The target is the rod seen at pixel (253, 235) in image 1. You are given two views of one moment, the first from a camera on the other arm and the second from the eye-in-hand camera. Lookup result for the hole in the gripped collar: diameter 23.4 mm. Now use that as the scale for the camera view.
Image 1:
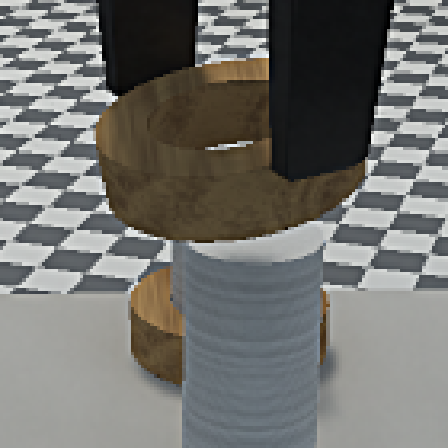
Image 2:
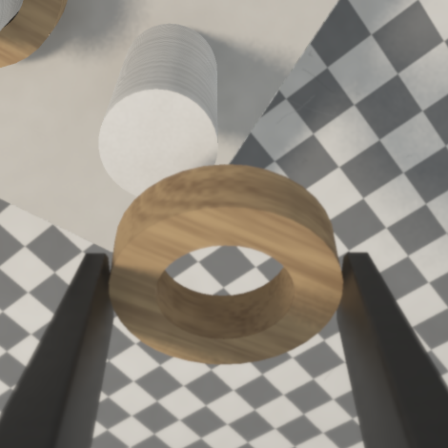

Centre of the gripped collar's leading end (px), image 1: [235, 177]
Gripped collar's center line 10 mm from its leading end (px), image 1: [226, 117]
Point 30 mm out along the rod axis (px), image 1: [258, 57]
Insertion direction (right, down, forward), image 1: [0.00, 0.93, 0.36]
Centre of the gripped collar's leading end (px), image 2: [223, 251]
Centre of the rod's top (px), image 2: [157, 147]
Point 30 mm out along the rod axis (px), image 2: [144, 230]
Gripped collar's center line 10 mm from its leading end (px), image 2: [224, 293]
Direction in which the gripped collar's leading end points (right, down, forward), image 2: [0.04, -0.73, 0.68]
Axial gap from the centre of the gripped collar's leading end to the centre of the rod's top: 16 mm
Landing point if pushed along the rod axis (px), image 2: [222, 206]
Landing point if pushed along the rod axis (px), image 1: [233, 279]
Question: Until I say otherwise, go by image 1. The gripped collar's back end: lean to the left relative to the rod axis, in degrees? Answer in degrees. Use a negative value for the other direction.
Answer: 9
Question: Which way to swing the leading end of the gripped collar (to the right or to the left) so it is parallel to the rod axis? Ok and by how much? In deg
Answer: 9° left
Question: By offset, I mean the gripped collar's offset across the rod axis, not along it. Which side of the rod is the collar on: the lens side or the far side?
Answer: the lens side
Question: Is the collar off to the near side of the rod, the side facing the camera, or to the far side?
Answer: near
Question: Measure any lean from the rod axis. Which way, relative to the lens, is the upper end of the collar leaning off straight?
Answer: Toward the lens
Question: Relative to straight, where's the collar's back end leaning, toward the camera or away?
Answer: It's leaning toward the camera.
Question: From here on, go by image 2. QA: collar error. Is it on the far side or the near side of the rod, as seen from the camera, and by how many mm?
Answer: Far side, 12 mm
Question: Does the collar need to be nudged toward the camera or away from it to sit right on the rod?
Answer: Toward it
